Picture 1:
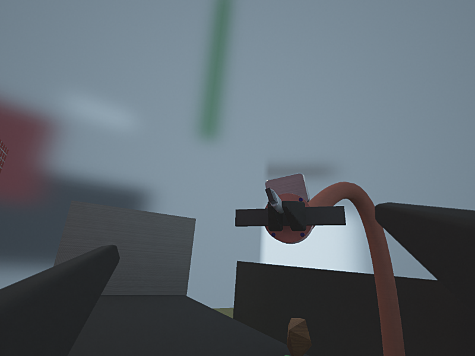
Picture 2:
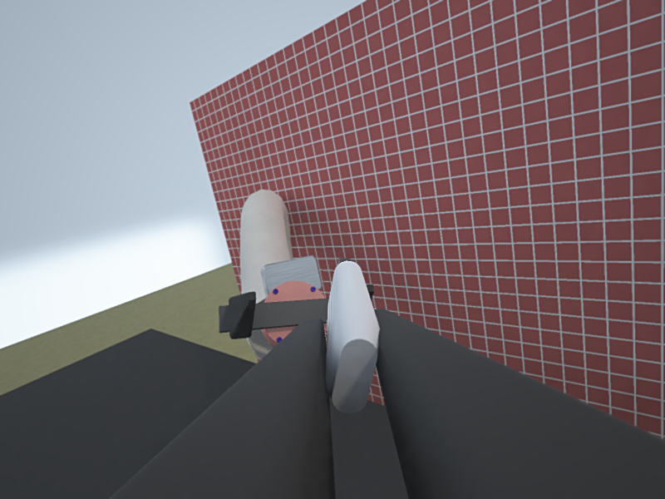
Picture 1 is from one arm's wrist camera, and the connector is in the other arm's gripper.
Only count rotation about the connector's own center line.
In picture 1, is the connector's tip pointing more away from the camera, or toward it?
Toward
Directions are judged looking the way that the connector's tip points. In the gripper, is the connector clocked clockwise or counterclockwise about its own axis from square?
Clockwise
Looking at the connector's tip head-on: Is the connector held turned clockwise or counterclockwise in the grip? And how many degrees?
Counterclockwise, 19 degrees
